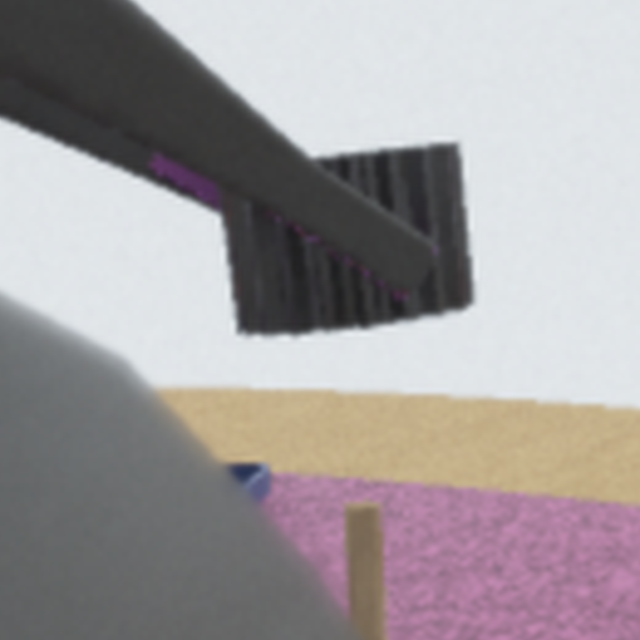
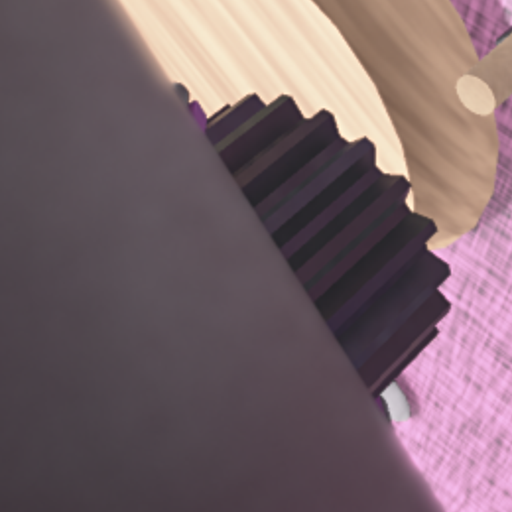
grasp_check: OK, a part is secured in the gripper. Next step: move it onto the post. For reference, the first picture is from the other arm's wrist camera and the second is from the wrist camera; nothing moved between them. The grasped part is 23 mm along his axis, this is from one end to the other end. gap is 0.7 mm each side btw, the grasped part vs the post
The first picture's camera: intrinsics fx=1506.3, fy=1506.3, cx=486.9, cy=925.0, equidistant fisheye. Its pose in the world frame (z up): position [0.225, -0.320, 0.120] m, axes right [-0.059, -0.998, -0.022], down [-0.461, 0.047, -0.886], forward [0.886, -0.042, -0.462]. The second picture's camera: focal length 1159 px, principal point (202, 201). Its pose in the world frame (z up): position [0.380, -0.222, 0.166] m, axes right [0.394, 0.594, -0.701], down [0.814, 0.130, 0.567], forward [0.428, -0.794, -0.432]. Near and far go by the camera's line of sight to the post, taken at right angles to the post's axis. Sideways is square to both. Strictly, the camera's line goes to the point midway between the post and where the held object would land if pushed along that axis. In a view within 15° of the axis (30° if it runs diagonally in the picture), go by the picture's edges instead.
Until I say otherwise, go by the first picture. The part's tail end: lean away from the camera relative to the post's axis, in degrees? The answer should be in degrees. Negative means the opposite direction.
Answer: -2.4
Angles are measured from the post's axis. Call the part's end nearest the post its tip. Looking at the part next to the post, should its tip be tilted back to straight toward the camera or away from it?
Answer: Its tip should be tilted back toward the camera.
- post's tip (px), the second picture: (475, 95)
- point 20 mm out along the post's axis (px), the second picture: (367, 189)
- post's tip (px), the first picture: (362, 504)
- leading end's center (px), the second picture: (320, 228)
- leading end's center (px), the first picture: (356, 316)
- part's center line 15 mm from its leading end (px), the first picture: (344, 212)
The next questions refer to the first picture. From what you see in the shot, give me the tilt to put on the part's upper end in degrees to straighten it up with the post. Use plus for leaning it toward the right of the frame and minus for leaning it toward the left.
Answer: 4.2°
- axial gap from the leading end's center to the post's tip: 27.7 mm
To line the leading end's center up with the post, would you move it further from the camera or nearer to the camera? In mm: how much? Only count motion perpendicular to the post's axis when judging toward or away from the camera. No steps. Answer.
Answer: further, 0.2 mm
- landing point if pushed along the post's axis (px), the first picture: (364, 504)
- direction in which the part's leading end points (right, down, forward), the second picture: [0.67, -0.54, 0.51]
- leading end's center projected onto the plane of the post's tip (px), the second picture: (472, 94)
